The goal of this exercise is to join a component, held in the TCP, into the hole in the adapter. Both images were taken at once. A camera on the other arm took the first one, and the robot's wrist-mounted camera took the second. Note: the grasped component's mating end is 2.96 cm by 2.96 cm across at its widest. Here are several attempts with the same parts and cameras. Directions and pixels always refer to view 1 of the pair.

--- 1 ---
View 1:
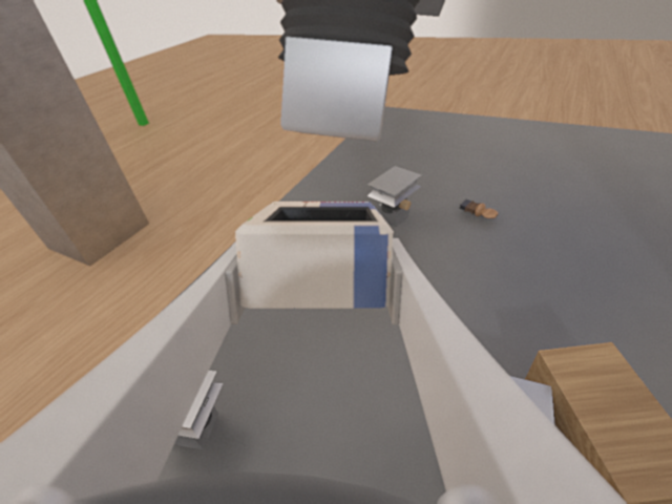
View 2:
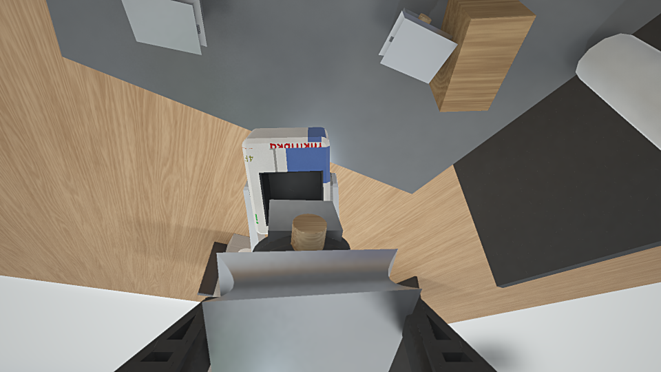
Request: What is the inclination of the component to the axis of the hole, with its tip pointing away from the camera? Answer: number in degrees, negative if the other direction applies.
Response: 2
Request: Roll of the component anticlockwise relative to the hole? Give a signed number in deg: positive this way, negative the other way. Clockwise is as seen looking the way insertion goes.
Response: -8
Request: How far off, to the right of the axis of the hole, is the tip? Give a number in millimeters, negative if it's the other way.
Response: 4.5
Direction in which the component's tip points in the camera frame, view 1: [-0.11, 0.95, 0.29]
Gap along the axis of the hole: 26.0 mm

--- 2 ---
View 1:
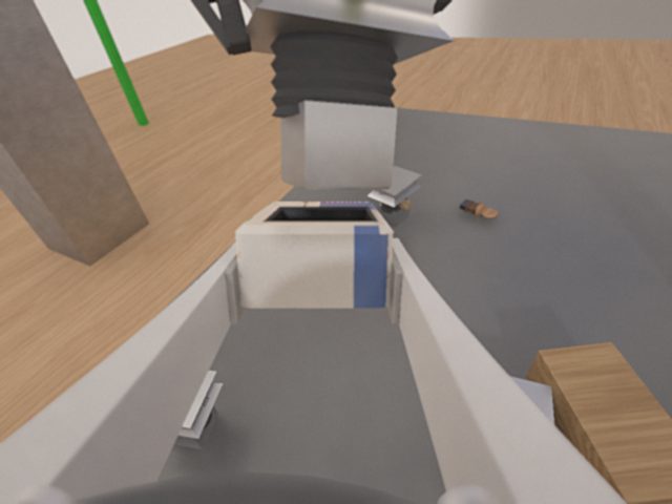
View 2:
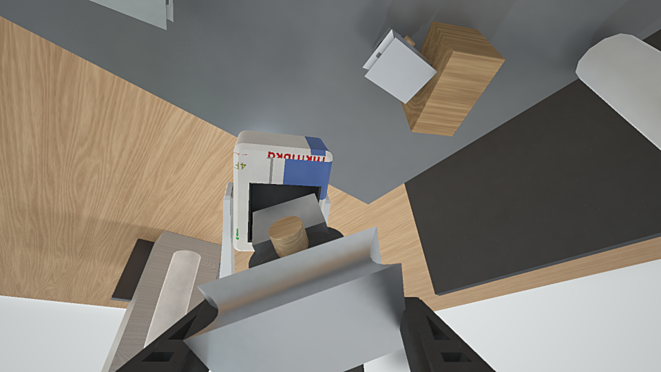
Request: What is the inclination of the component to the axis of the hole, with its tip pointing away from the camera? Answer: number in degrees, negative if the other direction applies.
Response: 1
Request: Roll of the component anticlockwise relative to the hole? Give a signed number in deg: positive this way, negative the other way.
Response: 22
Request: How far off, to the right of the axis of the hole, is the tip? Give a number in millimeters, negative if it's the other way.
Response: 3.7
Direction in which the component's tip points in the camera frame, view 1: [-0.03, 0.96, 0.26]
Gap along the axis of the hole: 9.7 mm

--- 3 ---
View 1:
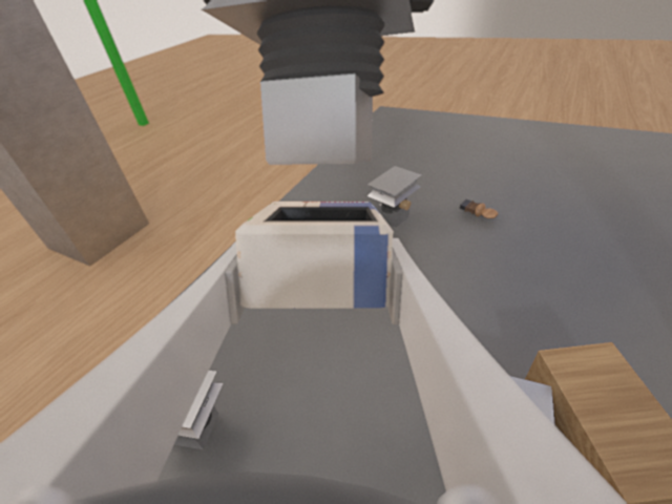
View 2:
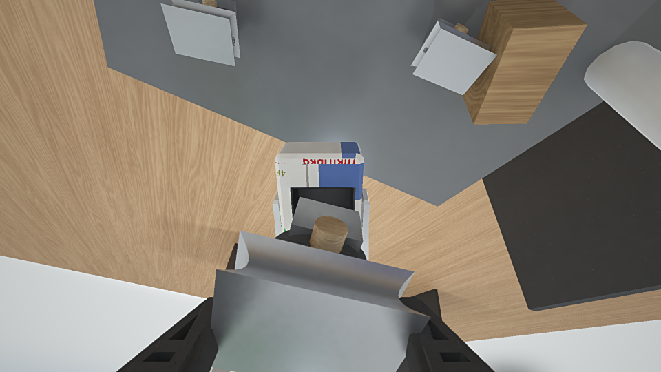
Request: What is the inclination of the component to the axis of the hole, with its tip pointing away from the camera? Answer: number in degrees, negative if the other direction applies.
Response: 0
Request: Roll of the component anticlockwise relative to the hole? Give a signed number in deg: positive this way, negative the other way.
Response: -15
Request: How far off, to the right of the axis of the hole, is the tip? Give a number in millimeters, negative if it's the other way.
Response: 0.4
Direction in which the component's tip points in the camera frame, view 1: [0.02, 0.97, 0.26]
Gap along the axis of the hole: 17.2 mm

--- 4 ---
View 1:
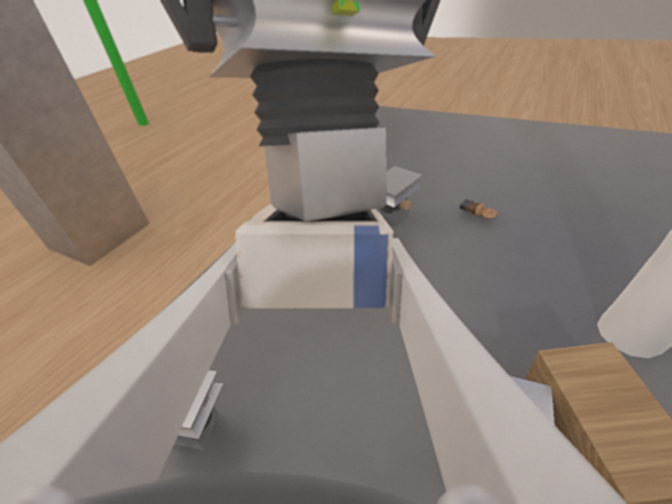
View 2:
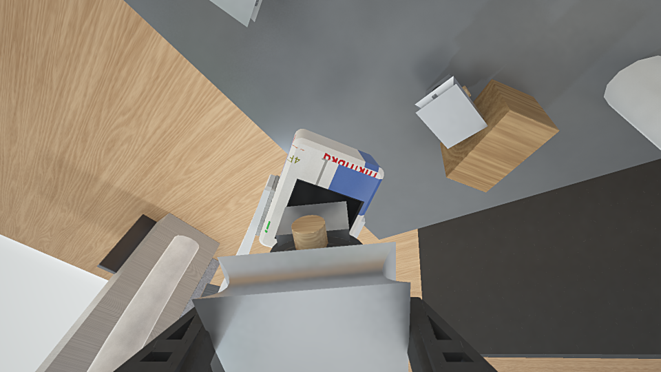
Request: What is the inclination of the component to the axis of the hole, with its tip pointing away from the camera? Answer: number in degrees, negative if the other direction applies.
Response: 3
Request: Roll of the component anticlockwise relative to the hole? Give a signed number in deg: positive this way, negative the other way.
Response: 29
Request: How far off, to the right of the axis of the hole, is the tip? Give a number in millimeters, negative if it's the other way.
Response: 1.4
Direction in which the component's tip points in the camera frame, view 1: [0.06, 0.95, 0.31]
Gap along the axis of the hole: 2.3 mm

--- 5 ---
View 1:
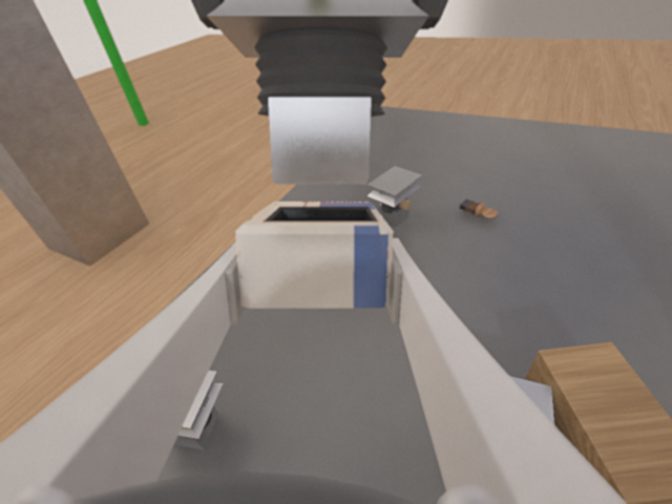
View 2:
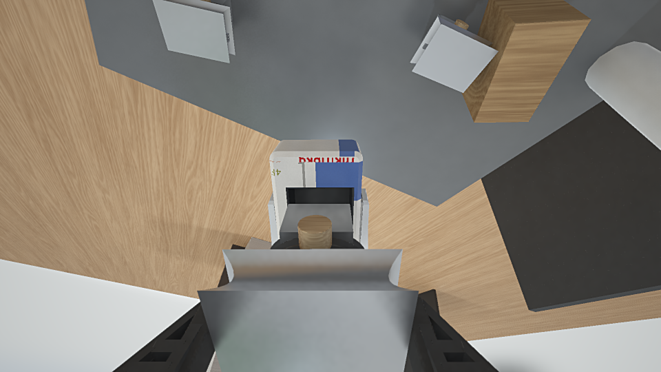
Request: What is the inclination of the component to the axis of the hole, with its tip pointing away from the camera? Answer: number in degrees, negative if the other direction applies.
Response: 0
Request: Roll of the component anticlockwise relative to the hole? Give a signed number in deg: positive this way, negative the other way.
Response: 0
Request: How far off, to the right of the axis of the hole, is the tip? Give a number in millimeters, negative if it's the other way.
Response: 0.0
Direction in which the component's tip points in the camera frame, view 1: [0.00, 0.97, 0.25]
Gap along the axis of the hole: 11.1 mm

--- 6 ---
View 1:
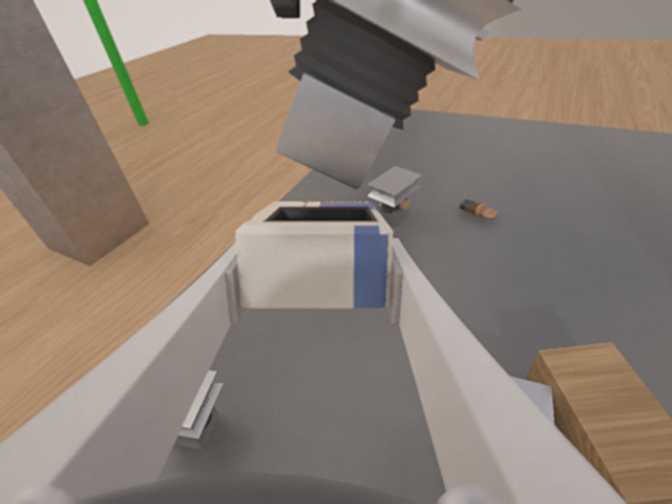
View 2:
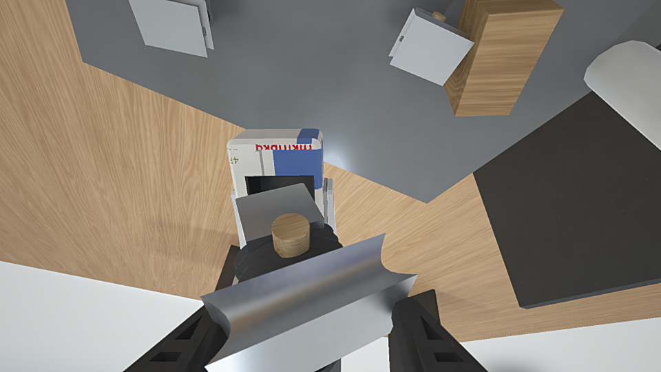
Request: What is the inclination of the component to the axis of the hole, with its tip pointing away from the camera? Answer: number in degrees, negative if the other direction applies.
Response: 18
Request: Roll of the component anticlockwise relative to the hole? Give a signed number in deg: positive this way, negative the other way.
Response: 0
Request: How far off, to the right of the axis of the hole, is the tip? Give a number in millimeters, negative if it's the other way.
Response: -0.2
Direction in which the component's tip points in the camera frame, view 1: [-0.41, 0.78, 0.47]
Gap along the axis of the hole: 18.3 mm
